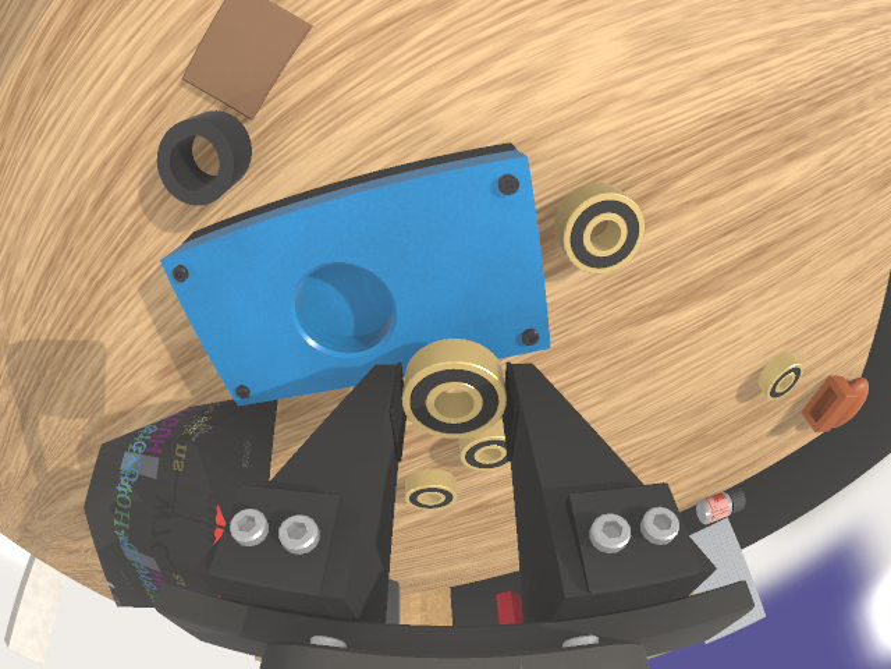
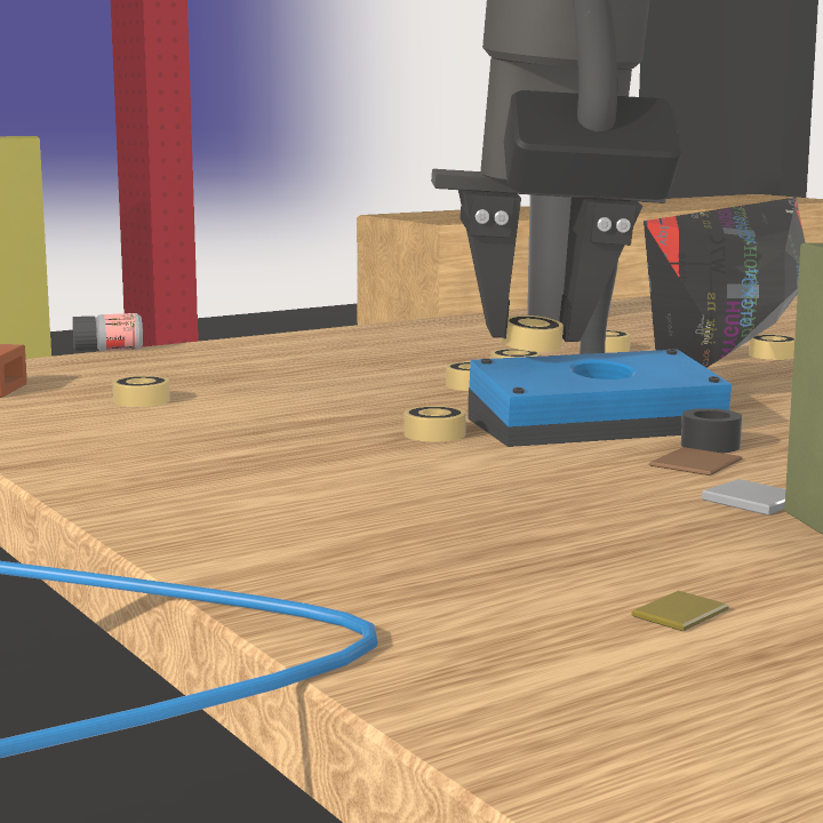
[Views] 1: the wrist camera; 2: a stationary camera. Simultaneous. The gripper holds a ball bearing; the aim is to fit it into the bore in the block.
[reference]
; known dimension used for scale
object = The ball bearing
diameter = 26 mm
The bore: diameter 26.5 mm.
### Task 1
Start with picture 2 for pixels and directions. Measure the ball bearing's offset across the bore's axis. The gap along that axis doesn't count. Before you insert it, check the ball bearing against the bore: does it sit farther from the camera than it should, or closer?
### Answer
Farther

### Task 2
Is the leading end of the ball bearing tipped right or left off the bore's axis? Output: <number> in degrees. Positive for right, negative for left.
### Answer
-2

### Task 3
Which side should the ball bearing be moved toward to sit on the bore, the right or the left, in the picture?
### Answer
right

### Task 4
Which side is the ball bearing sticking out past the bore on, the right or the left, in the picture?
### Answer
left

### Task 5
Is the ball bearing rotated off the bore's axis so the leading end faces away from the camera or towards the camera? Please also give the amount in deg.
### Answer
1° towards
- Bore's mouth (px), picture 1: x=342, y=313
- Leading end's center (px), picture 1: x=454, y=379
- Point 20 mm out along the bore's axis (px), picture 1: x=326, y=358
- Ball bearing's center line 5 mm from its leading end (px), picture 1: x=454, y=391
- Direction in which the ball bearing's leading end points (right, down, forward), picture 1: [0.01, -0.55, 0.84]
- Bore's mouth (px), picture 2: x=602, y=369
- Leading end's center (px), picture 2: x=531, y=343
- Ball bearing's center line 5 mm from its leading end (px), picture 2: x=532, y=332
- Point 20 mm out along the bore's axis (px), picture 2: x=606, y=324
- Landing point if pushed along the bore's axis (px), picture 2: x=530, y=357
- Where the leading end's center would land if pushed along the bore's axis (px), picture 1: x=453, y=365

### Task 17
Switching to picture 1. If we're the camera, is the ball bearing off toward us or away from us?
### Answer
away from us

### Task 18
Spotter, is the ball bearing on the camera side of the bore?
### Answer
No
